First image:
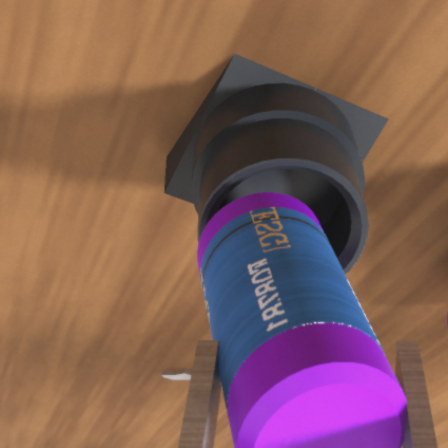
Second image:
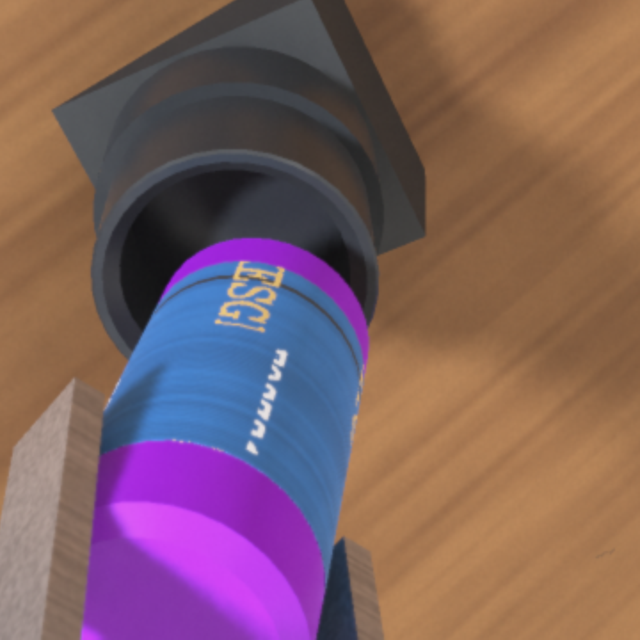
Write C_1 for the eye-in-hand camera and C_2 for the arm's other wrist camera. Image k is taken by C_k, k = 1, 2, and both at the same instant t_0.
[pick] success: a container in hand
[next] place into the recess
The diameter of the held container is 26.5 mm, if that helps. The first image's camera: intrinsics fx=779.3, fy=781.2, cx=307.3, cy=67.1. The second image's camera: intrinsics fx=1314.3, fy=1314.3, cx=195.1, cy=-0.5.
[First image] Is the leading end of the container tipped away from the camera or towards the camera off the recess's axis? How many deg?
Away, 4.0°

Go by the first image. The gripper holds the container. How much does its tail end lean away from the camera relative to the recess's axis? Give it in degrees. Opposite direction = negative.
-4.0

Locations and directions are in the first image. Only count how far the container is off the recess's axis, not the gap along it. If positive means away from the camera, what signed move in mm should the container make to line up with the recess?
+1 mm

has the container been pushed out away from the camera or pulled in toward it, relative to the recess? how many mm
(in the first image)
pulled in toward the camera, 1 mm

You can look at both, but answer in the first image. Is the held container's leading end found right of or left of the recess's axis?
Left

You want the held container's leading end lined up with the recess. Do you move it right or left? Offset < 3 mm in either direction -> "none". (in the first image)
Right

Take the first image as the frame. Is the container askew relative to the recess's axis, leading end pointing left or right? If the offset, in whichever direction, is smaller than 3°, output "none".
Left

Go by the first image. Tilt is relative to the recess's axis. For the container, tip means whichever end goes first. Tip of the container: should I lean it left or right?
Right.
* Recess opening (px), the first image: [284, 233]
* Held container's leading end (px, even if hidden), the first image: [259, 244]
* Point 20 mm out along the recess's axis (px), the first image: [290, 296]
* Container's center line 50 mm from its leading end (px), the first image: [319, 421]
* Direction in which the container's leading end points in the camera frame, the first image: [-0.24, -0.33, 0.91]
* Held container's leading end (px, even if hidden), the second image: [264, 327]
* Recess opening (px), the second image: [234, 283]
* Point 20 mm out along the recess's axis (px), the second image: [229, 373]
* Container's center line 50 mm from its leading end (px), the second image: [169, 608]
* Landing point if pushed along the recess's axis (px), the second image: [265, 310]
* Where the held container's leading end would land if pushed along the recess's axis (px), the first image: [258, 232]

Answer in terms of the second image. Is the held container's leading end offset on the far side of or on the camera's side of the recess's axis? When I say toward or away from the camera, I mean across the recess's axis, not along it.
Far side

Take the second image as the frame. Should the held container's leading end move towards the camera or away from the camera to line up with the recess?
Towards

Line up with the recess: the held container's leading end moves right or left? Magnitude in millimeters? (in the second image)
Left, 4 mm

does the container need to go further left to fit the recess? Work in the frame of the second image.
yes
